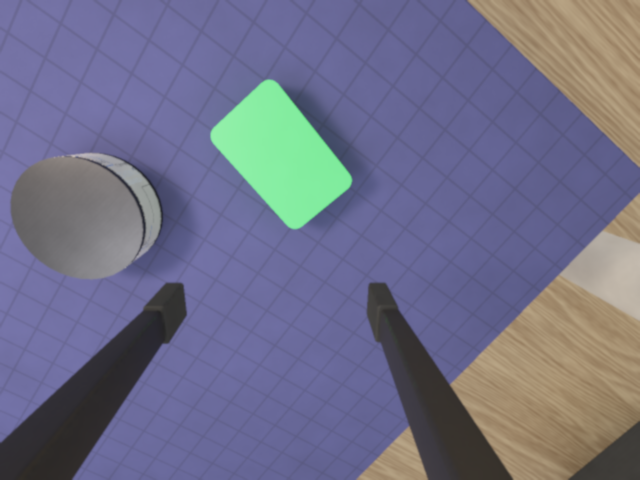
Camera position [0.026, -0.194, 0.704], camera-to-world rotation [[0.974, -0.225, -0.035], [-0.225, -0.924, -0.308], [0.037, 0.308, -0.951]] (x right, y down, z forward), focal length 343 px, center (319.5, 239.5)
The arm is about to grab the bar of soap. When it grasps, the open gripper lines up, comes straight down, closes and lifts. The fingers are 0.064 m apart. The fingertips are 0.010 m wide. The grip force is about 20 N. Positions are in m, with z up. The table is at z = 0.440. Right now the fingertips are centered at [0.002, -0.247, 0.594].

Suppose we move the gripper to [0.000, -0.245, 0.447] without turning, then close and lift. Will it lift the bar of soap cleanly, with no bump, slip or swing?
No.
